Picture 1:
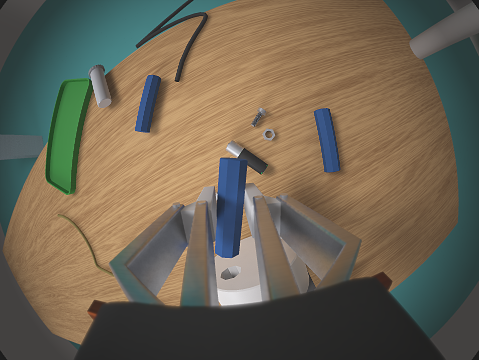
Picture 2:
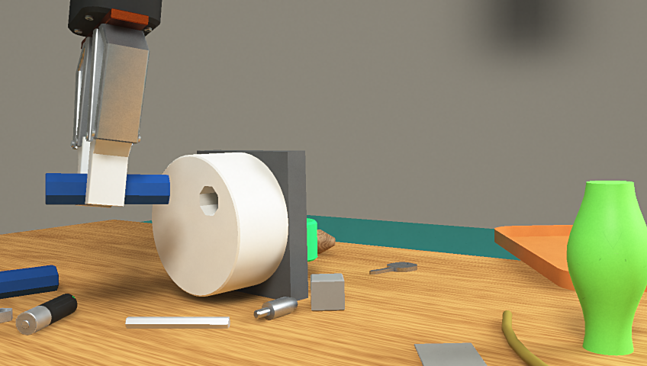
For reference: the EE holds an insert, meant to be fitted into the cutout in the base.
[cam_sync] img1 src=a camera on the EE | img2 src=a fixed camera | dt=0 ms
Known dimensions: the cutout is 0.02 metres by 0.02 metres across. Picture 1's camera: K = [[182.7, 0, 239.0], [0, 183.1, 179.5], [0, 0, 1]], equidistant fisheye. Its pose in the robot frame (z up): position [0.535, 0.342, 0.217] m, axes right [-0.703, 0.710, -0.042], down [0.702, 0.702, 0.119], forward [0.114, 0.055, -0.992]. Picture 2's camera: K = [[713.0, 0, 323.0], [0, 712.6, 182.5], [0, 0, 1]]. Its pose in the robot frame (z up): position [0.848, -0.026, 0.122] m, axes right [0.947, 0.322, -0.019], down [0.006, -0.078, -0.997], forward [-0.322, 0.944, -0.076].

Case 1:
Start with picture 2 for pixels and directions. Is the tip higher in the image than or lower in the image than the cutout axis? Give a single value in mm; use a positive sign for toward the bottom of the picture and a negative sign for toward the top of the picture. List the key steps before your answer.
Tip at (167, 189), cutout at (208, 200)
Gap along the axis ≈ 26.7 mm
Pushed straight in, it lands at (200, 186)
Its miss has a component of 14.8 px toward the top of the picture
Scale that way ≈ 1.46 px/mm
Offset = 14.8 / 1.46 = 10.1 mm
=> -10.1
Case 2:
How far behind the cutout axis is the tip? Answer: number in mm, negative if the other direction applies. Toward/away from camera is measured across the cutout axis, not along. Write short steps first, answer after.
Picture 2: tip at (167, 189), cutout at (208, 200)
Picture 1: tip at (226, 251), cutout at (230, 272)
Let g be the gap along the axis, d the offset away from picture 2's camera, and s the offset downward in picture 2
s ≈ -10.1 mm
In picture 2 it looks 25.6 mm out along the axis: 0.79 g + 0.62 d + 0.01 s = 25.6
In picture 1 it looks 5.0 mm across the axis (right is positive): 0.97 d + 0.23 s = 5.0
Solving: g = 26.6 mm, d = 7.5 mm
=> 7.5
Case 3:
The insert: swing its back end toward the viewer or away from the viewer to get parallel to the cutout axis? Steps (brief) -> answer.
If it were straight, the insert would be seen about 55° from end-on
It's seen about 81° from end-on
Its back end leans 81 - 55 = 26° away from the viewer, so its tip points toward the viewer
=> Toward
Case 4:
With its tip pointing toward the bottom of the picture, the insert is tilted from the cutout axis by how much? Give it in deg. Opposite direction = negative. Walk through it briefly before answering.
Tip at (167, 189)
50 mm back along its center line: (88, 189)
If it were straight, that would be at (99, 196)
The difference has a component of 8.4 px toward the top of the picture
At about 1.61 px/mm, that's 8.4 / 1.61 = 5.2 mm
Its back end leans asin(5.2 / 50) = 6° that way, so its tip points toward the bottom of the picture
=> 6
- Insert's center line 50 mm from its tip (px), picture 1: (231, 193)
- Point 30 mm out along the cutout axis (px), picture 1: (217, 246)
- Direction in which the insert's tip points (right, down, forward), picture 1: [-0.08, 0.98, 0.18]
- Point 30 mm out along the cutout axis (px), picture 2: (172, 204)
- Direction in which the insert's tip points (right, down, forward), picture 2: [0.93, 0.01, 0.36]
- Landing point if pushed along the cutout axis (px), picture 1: (239, 275)
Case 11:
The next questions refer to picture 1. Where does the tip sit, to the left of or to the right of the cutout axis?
Right
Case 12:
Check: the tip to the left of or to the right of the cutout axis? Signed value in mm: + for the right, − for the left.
5.2
